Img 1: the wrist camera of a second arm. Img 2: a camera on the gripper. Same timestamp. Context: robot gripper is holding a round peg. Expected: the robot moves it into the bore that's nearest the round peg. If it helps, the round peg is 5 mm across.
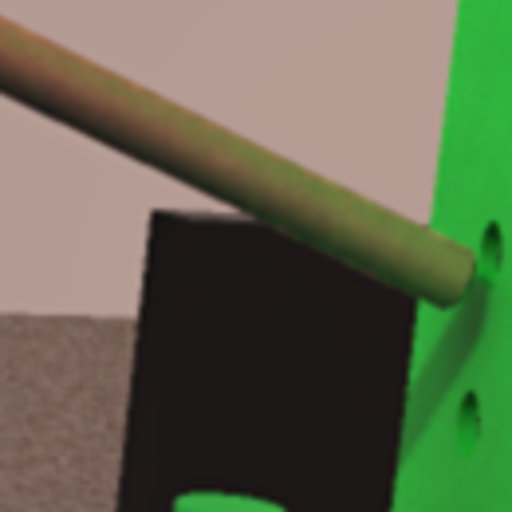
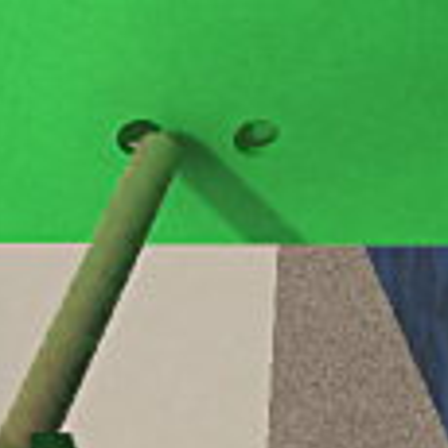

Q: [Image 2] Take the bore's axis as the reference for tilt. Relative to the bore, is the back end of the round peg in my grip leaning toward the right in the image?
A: No

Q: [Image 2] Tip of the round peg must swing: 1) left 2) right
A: 1

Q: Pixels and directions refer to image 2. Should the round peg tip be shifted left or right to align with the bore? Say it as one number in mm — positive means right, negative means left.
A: -2.2

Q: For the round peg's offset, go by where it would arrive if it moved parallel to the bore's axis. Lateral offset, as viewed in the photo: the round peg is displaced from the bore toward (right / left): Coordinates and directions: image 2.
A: Right

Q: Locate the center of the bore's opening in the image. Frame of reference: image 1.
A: (490, 255)

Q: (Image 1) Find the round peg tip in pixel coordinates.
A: (462, 282)

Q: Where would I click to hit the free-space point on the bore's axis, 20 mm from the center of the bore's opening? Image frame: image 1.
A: (226, 230)

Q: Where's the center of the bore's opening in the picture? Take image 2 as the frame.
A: (140, 138)

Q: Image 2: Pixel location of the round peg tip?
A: (161, 148)

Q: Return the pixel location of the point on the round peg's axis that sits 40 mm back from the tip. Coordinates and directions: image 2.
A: (36, 418)

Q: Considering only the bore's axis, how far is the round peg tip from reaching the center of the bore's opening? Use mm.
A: 1.9 mm

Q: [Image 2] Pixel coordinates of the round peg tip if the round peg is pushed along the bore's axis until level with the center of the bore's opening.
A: (160, 137)

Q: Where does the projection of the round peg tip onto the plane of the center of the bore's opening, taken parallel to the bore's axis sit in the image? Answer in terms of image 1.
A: (487, 285)

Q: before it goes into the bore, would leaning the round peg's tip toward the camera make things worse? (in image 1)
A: no

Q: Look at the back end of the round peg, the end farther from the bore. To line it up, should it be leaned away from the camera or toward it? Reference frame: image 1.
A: Away
